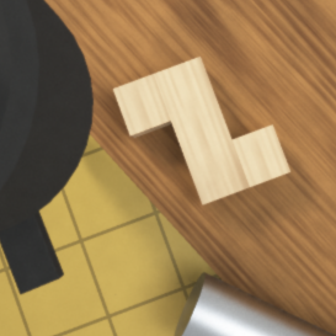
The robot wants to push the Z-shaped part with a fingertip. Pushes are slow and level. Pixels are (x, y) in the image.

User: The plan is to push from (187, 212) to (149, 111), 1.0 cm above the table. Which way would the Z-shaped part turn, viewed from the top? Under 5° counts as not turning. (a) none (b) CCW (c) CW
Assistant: c
